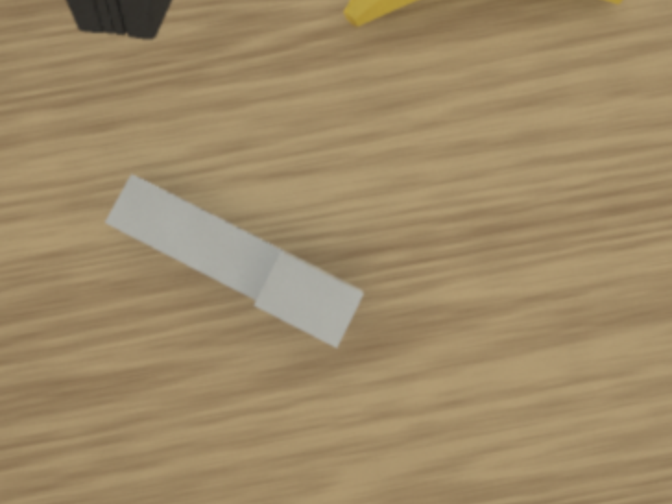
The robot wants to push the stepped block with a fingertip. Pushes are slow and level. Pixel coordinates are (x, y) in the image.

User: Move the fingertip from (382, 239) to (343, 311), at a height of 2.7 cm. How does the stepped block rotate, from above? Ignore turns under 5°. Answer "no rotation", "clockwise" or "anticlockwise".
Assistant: clockwise
